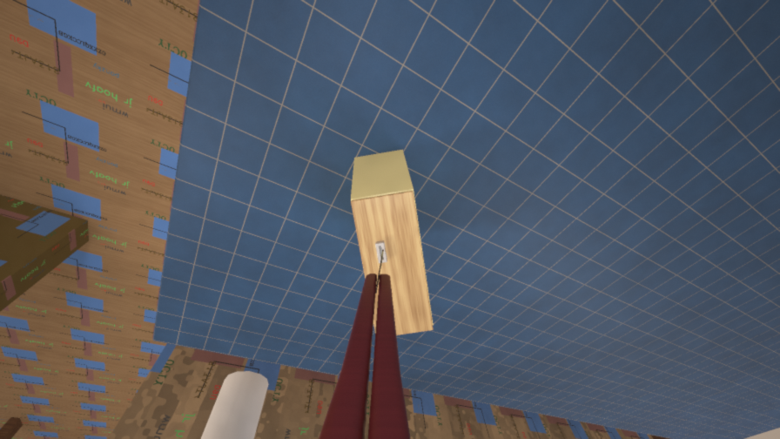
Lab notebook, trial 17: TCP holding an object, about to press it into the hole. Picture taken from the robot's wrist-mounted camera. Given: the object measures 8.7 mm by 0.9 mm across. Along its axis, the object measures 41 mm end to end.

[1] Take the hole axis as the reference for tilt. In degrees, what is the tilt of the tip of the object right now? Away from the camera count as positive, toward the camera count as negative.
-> -2°
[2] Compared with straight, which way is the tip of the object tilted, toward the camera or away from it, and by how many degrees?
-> Toward the camera, 2°
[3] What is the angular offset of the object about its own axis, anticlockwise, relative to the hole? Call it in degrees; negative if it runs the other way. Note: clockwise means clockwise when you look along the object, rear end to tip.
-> -17
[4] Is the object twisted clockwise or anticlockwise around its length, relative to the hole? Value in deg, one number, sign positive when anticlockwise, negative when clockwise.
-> -17
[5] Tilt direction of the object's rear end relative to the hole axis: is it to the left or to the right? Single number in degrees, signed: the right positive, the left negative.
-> -1
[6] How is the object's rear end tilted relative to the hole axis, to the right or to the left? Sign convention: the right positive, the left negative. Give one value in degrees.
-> -1
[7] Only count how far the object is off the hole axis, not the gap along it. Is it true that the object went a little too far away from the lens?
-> No
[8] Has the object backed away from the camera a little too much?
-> No
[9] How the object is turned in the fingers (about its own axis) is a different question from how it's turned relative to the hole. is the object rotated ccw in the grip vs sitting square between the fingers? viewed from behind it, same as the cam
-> no
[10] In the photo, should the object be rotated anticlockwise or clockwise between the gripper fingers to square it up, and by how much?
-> It should be rotated 7° anticlockwise between the fingers.
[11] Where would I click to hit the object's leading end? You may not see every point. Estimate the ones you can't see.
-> [382, 256]
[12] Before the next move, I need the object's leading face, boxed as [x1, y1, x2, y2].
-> [380, 249, 383, 263]
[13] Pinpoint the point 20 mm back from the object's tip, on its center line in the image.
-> [380, 268]
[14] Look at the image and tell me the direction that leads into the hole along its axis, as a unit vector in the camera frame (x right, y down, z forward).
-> [0.00, -0.18, 0.98]
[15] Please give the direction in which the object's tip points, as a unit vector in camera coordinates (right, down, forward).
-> [0.03, -0.21, 0.98]
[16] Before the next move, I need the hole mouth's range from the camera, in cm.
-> 18.0 cm
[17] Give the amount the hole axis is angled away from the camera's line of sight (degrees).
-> 17
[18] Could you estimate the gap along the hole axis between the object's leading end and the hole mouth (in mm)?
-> 10
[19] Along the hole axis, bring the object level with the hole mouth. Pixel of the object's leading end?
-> [382, 251]
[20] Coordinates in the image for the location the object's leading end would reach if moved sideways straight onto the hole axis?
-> [380, 257]
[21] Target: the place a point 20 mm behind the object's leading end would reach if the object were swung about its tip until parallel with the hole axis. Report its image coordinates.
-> [381, 267]
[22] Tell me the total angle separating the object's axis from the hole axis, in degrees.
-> 2
